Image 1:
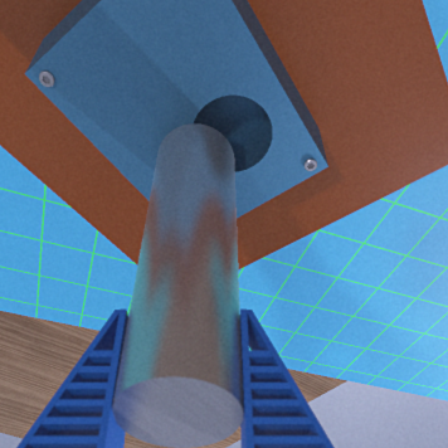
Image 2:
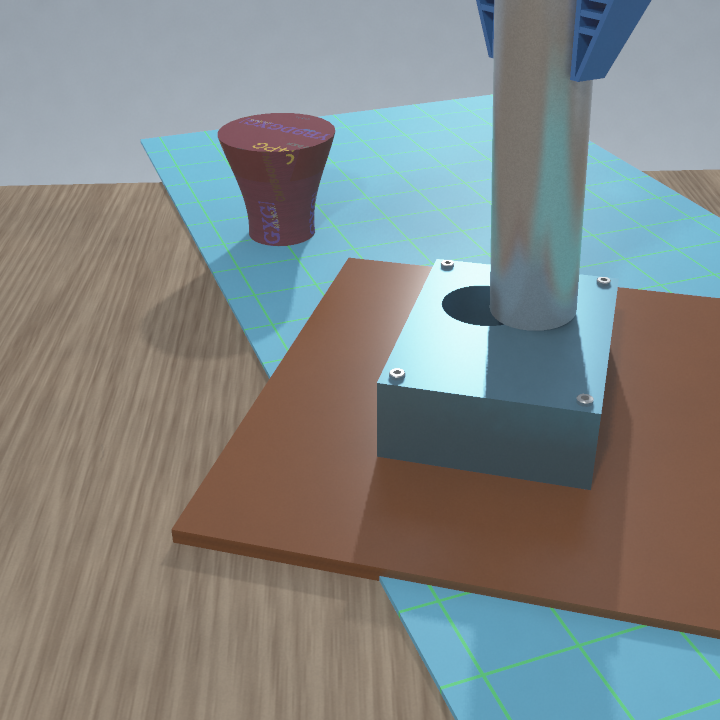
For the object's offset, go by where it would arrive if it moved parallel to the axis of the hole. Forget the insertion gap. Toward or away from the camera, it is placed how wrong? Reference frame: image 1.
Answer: Too far away from the camera

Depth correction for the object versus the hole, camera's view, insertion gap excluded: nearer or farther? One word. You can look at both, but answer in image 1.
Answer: nearer

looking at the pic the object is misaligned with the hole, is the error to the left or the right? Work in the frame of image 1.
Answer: to the left

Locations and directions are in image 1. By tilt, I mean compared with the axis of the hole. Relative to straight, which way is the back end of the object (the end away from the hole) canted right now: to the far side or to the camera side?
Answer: Camera side
